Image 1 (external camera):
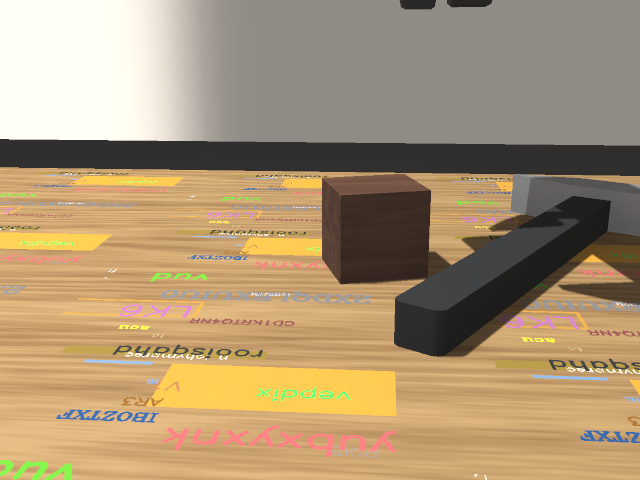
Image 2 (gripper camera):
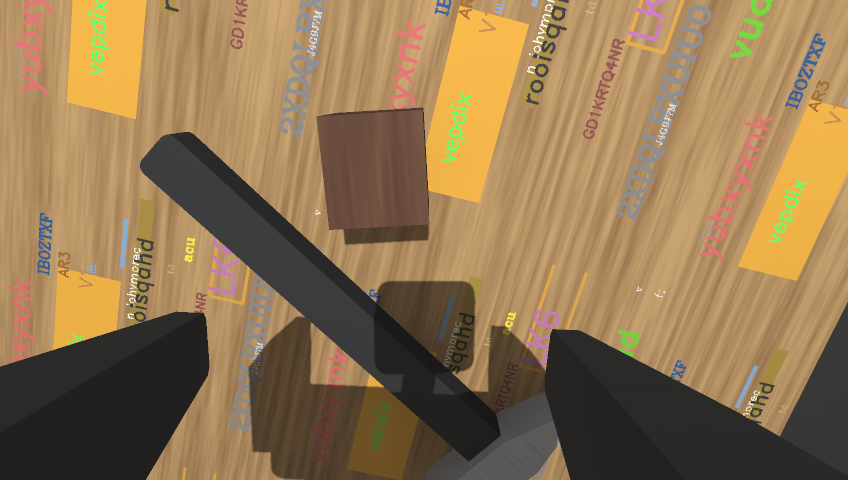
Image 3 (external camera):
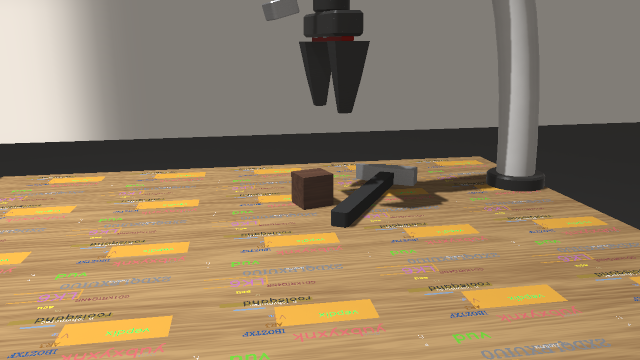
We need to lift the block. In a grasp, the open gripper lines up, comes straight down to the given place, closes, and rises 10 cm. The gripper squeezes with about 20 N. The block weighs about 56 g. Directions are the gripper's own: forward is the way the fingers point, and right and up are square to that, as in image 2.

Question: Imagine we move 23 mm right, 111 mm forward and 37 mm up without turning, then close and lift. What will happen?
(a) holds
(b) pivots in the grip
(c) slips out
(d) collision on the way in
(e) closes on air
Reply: d
